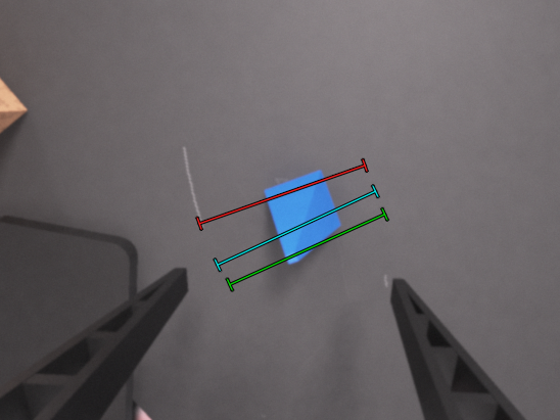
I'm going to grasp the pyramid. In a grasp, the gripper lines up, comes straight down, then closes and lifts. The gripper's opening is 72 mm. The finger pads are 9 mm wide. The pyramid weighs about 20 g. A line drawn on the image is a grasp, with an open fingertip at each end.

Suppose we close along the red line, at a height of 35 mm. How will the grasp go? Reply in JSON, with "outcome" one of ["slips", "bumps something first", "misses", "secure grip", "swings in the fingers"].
{"outcome": "misses"}
